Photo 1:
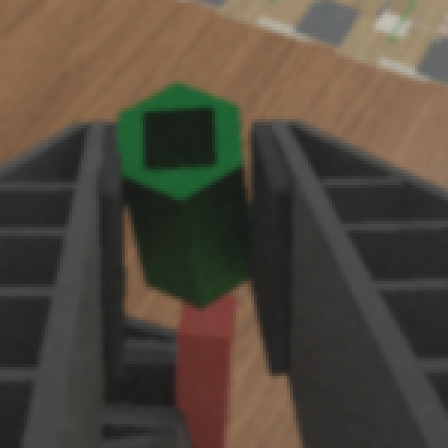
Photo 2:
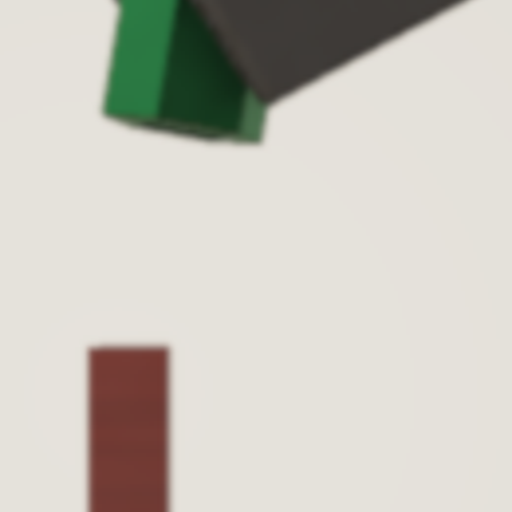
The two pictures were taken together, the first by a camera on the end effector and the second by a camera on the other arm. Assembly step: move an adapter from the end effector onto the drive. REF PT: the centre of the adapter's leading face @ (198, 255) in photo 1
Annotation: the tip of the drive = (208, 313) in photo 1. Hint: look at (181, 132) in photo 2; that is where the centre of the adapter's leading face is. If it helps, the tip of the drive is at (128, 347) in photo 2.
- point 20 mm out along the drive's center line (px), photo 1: (211, 206)
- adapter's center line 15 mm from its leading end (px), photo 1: (186, 182)
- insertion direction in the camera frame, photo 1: [-0.02, 0.74, 0.67]
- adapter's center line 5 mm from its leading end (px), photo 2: (192, 69)
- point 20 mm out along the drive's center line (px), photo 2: (128, 90)
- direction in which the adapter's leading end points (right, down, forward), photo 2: [-0.17, 0.98, 0.06]
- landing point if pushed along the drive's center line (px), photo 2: (182, 346)
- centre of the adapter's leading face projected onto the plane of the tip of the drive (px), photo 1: (196, 341)
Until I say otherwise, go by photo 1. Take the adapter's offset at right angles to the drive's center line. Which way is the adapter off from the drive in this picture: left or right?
left
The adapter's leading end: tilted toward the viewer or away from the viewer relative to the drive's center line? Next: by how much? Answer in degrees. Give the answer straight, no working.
9 deg away
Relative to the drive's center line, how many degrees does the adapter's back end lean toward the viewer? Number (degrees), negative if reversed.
9
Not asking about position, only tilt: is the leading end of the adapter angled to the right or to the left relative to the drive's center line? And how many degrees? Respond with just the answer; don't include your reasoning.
5 deg right
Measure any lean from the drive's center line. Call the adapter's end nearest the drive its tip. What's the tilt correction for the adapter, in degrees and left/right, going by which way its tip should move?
5° left
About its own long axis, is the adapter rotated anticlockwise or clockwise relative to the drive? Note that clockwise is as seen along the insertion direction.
anticlockwise
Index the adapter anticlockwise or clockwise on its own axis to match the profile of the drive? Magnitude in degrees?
9 deg clockwise
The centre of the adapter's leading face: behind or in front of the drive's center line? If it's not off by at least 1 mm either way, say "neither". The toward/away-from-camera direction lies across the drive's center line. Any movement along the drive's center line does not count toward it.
in front
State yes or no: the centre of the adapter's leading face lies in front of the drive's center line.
yes
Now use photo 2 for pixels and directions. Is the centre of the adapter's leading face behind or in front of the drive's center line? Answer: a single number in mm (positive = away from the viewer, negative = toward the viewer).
-1
